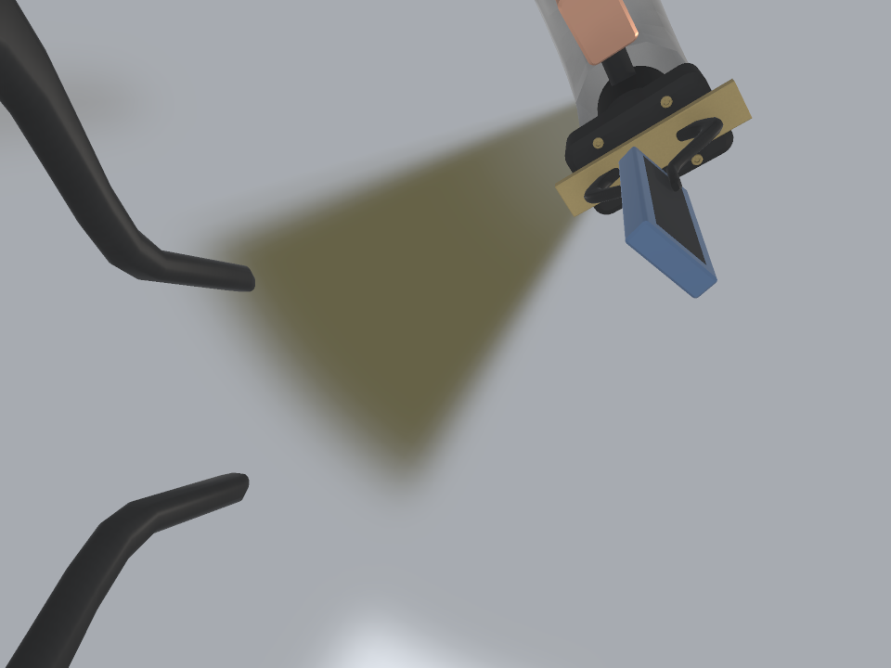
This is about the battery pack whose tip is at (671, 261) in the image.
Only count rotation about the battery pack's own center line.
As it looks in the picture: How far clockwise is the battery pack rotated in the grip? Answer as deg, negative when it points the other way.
-18
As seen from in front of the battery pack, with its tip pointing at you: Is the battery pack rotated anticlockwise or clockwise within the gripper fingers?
Anticlockwise
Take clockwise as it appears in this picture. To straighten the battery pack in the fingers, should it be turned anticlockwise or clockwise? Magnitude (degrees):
18° clockwise
